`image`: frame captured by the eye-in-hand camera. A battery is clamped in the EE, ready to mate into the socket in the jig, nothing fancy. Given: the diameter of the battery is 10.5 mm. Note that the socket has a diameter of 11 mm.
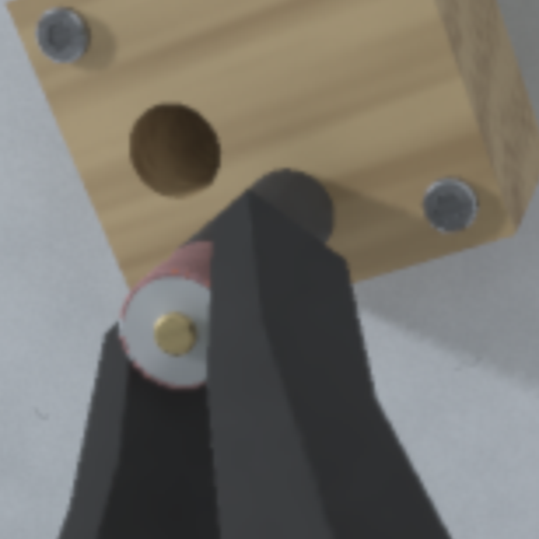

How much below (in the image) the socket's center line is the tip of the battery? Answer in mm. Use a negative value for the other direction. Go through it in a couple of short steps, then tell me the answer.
Leading end at (289, 214), socket at (174, 151)
Gap along the axis ≈ 0.5 mm
Pushed straight in, it lands at (290, 213)
Its miss has a component of 54.6 px toward the bottom of the picture
Scale that way ≈ 8.67 px/mm
Offset = 54.6 / 8.67 = 6.3 mm
Final answer: +6.3

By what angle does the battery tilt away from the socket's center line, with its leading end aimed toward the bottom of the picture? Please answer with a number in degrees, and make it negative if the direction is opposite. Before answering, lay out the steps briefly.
Leading end at (289, 214)
30 mm back along its center line: (220, 286)
If it were straight, that would be at (204, 301)
The difference has a component of 15.6 px toward the top of the picture
At about 10.16 px/mm, that's 15.6 / 10.16 = 1.5 mm
Its rear end leans asin(1.5 / 30) = 3° that way, so its leading end points toward the bottom of the picture
Final answer: +3

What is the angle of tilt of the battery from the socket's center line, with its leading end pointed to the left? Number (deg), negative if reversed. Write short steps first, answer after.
Leading end at (289, 214)
30 mm back along its center line: (220, 286)
If it were straight, that would be at (204, 301)
The difference has a component of 16.9 px to the right
At about 10.26 px/mm, that's 16.9 / 10.26 = 1.6 mm
Its rear end leans asin(1.6 / 30) = 3° that way, so its leading end points to the left
Final answer: +3
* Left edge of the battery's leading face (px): (246, 211)
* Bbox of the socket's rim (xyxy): [128, 102, 221, 198]
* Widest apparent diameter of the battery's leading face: 90 px
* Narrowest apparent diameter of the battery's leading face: 85 px
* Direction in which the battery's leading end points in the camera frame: [0.17, -0.33, 0.93]
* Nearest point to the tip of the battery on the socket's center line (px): (173, 152)
